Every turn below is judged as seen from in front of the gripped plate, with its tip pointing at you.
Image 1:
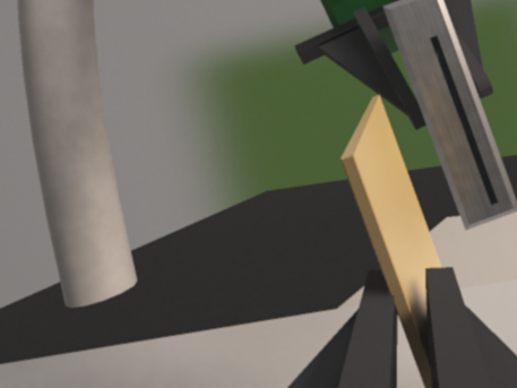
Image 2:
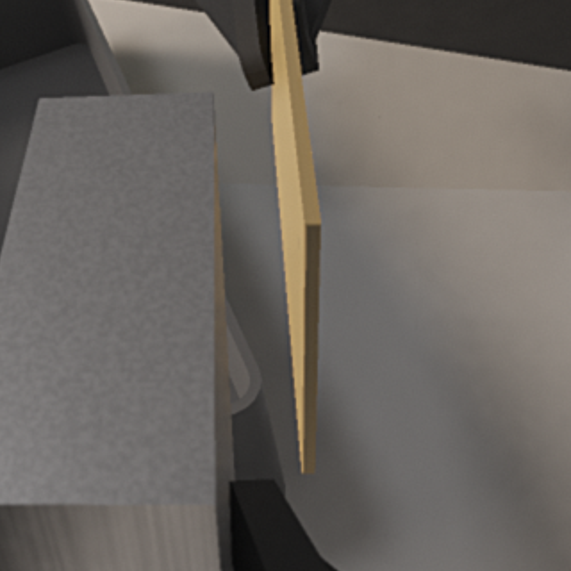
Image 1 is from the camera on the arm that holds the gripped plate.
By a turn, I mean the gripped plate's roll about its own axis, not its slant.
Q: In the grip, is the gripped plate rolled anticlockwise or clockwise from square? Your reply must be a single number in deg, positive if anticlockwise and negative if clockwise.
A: -18.1

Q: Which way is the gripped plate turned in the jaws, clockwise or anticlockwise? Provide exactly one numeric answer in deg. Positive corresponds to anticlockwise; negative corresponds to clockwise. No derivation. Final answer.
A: -18.1
